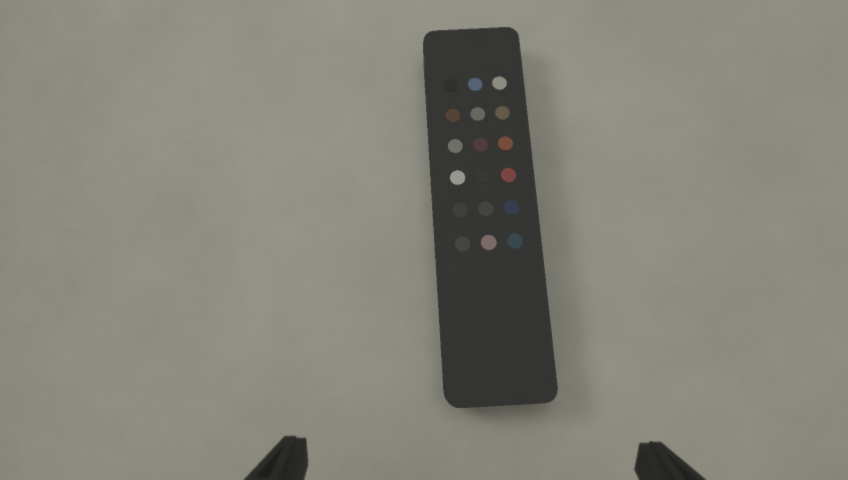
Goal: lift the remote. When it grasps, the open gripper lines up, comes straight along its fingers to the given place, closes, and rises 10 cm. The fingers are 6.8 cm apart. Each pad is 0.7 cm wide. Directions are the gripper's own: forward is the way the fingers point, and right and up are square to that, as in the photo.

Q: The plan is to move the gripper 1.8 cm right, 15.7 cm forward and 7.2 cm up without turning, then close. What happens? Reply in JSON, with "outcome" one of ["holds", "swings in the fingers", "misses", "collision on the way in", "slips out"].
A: {"outcome": "misses"}

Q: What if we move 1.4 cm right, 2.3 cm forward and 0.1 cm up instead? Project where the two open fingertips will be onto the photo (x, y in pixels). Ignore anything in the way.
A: (382, 379) and (657, 383)
